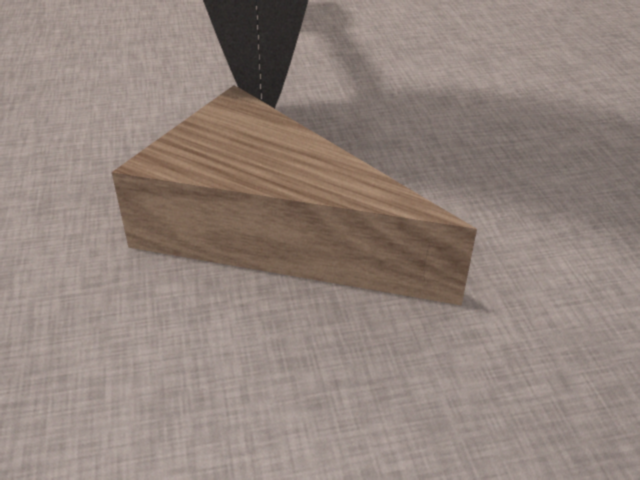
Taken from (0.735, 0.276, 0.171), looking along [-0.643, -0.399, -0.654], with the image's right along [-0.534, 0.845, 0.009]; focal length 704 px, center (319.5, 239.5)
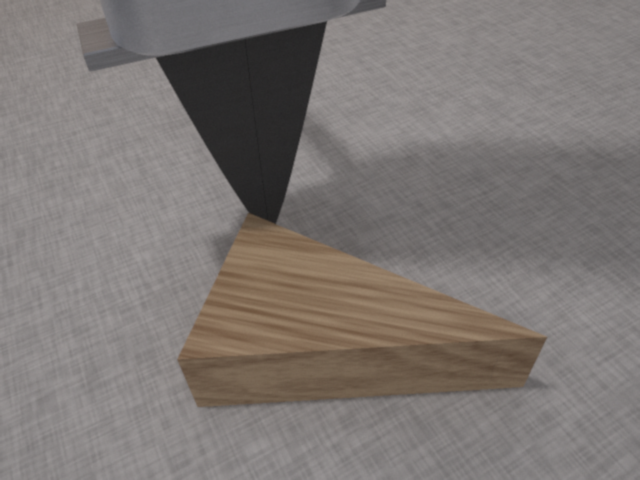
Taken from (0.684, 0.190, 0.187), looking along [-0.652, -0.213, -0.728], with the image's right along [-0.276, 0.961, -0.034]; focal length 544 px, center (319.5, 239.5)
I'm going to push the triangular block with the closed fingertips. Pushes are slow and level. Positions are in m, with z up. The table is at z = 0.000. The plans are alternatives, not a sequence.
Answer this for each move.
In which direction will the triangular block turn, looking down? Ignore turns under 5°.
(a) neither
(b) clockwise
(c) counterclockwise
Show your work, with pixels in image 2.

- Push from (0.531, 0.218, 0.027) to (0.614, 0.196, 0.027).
Center of mass: (320, 323)
Path: (511, 257) to (421, 447)
Looking along the push, its line passes 0.052 m left of the center of mass.
Pushing on the left turns it clockwise.
Answer: b

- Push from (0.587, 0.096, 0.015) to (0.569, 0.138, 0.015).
Center of mass: (320, 323)
Path: (168, 325) to (287, 310)
Looking along the push, its line passes 0.009 m left of the center of mass.
Pushing on the left turns it clockwise.
Answer: b

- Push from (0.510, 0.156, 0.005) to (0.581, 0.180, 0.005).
Center of mass: (320, 323)
Path: (364, 230) to (386, 376)
Looking along the push, its line passes 0.023 m left of the center of mass.
Pushing on the left turns it clockwise.
Answer: b

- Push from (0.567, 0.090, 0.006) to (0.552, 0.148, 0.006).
Center of mass: (320, 323)
Path: (181, 296) to (324, 295)
Looking along the push, its line passes 0.021 m left of the center of mass.
Pushing on the left turns it clockwise.
Answer: b
